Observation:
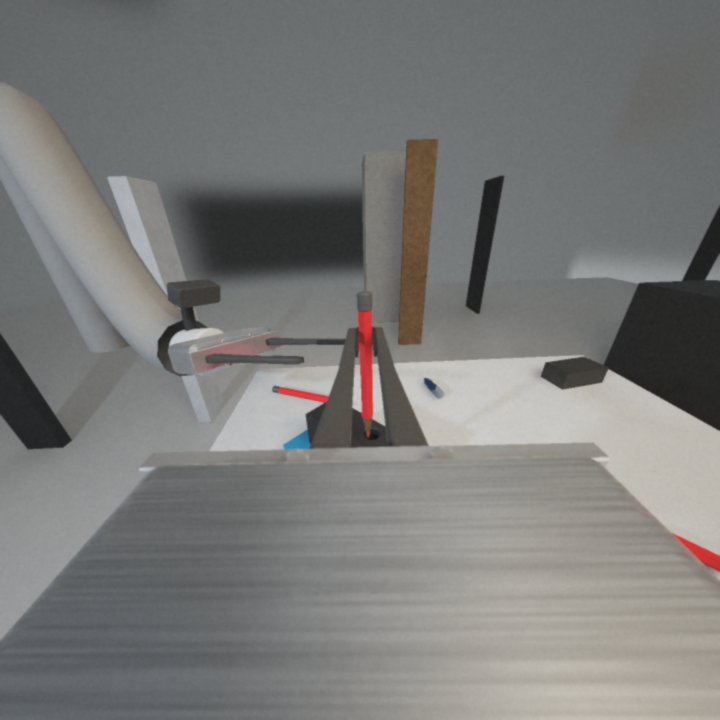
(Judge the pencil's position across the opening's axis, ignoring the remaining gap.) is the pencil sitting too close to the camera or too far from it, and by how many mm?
too close to the camera, 8 mm
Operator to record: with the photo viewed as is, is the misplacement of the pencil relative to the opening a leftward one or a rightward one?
Leftward
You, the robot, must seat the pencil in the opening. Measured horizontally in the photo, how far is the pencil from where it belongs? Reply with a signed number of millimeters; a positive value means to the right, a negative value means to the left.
-3 mm
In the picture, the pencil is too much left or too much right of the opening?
Too much left
